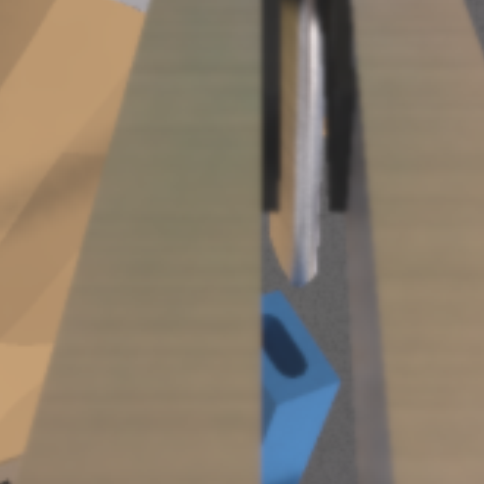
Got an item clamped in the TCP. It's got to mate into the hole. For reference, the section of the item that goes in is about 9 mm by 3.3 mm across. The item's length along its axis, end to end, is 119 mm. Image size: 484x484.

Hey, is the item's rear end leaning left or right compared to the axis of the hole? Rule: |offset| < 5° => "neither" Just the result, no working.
Left
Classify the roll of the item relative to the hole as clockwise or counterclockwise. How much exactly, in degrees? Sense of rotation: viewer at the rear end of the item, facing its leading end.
5° clockwise
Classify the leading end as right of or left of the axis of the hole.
Left
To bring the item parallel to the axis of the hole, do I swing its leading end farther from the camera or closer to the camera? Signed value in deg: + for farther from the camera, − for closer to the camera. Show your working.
Leading end at (292, 269)
30 mm back along its center line: (296, 111)
If it were straight, that would be at (355, 92)
The difference has a component of 32.2 px closer to the camera
At about 5.81 px/mm, that's 32.2 / 5.81 = 5.5 mm
Its rear end leans asin(5.5 / 30) = 11° that way, so its leading end points farther from the camera
=> -11
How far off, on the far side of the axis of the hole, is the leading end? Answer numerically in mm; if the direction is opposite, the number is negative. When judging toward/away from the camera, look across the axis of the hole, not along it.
0.6
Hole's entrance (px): (278, 345)
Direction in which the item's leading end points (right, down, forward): [0.00, 0.75, 0.66]
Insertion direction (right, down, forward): [-0.23, 0.81, 0.55]
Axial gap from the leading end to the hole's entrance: 13.1 mm
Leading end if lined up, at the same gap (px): (303, 277)
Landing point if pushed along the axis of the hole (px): (268, 336)
